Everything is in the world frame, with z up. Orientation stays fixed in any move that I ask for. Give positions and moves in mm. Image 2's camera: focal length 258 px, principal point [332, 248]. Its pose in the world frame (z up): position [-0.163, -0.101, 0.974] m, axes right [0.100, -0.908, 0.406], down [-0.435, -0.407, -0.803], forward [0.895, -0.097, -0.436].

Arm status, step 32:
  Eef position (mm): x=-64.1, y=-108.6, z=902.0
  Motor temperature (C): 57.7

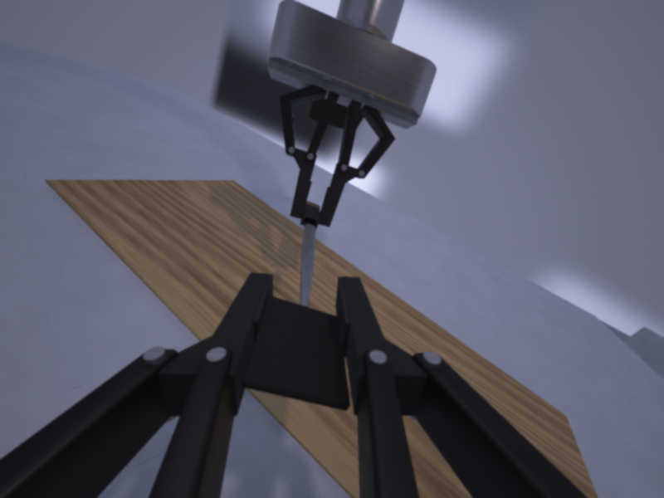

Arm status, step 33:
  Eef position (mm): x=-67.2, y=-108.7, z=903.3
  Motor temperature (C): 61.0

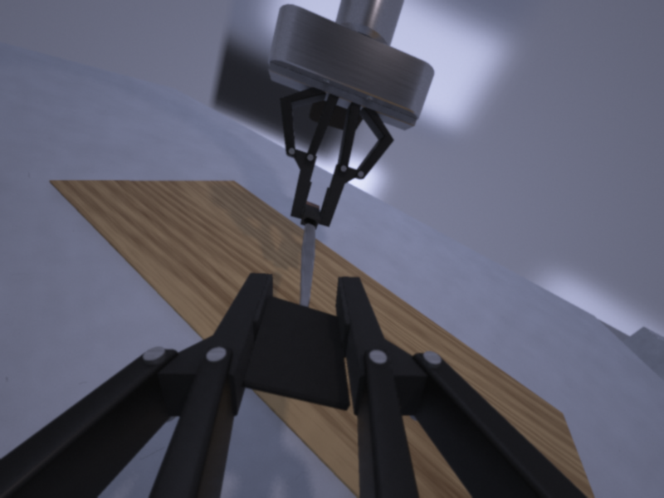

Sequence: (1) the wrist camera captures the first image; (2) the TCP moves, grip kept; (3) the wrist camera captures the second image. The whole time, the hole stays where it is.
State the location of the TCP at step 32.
x=-64.1, y=-108.6, z=902.0
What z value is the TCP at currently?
903.3 mm
